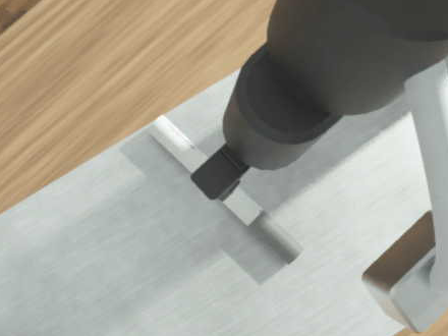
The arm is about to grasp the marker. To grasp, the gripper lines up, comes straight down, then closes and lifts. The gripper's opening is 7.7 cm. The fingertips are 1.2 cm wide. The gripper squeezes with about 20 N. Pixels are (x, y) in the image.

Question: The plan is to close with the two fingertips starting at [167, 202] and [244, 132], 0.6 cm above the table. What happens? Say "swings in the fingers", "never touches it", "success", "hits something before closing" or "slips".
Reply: success
